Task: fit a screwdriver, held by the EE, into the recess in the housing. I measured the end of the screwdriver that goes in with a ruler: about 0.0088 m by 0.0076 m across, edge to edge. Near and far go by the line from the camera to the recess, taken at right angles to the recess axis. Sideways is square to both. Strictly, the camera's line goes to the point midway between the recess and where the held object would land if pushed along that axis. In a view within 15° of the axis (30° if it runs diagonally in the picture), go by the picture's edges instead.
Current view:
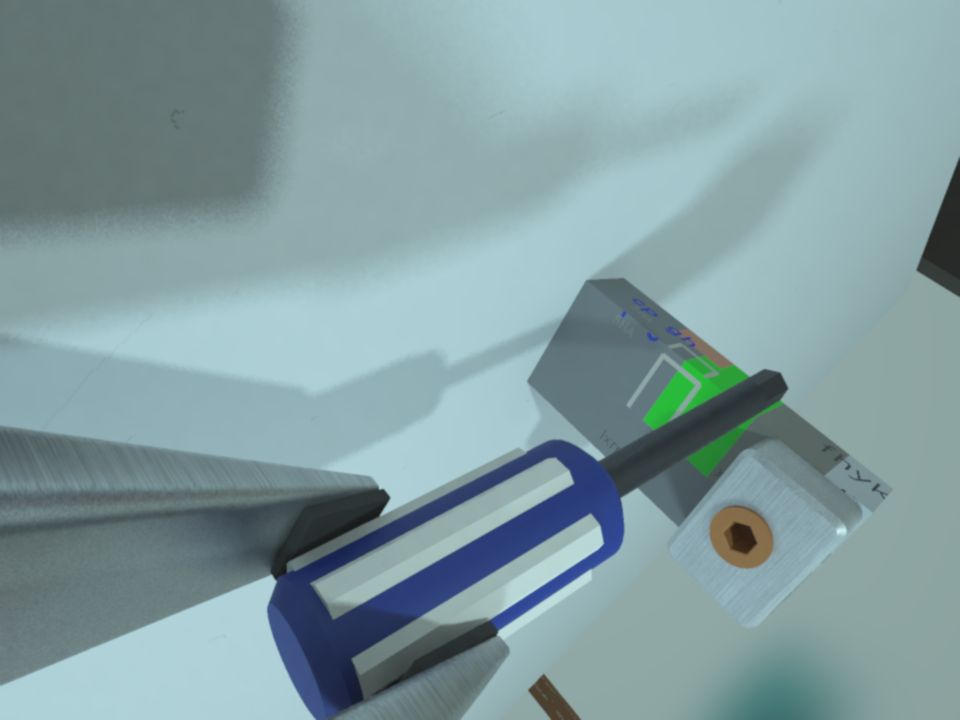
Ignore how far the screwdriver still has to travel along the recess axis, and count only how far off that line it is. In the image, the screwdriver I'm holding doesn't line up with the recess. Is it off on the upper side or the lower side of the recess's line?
upper
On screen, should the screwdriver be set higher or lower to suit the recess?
lower
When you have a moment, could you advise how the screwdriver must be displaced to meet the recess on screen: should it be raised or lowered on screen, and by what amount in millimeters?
Lowered, 28.1 mm
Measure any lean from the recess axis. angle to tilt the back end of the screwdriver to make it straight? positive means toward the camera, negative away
+19°
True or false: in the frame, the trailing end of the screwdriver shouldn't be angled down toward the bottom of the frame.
True
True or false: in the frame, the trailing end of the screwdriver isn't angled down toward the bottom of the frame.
False
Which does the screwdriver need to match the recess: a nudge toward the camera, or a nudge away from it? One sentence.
It needs a nudge away from the camera.
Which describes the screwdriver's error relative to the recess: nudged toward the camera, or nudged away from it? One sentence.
It's nudged toward the camera.
